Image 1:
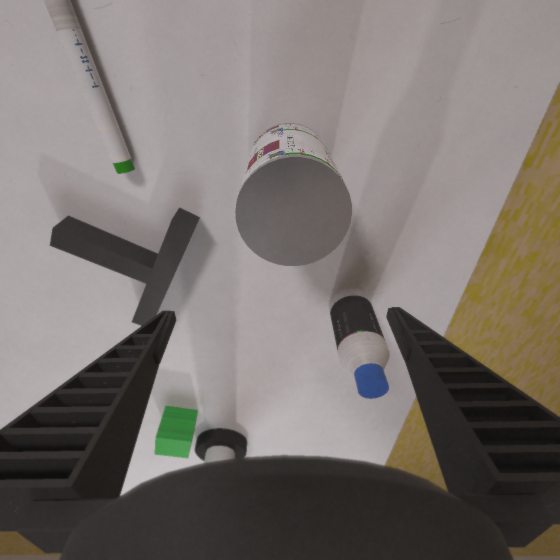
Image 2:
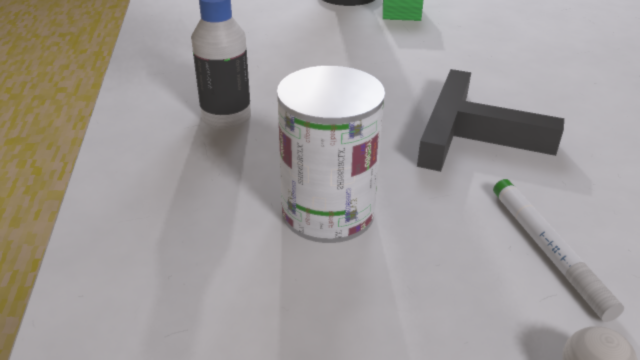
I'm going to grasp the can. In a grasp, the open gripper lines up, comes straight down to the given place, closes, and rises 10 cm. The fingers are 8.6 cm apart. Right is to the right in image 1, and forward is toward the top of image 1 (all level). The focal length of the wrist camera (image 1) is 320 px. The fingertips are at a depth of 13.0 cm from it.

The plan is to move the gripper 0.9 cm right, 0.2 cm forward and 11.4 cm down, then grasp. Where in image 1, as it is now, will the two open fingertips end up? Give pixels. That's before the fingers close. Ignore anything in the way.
(231, 203) and (354, 201)

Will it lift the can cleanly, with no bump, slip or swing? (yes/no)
yes
